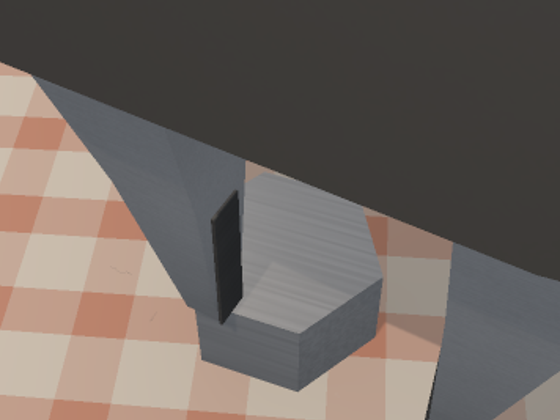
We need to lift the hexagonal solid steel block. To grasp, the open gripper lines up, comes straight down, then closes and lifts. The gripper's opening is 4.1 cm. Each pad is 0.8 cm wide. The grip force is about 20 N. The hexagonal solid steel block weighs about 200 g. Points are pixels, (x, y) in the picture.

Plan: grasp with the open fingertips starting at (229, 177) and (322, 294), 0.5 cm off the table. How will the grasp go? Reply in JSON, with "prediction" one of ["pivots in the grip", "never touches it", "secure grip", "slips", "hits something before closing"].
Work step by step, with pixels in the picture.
Way in: a finger hits the hexagonal solid steel block at (342, 240).
Answer: {"prediction": "hits something before closing"}
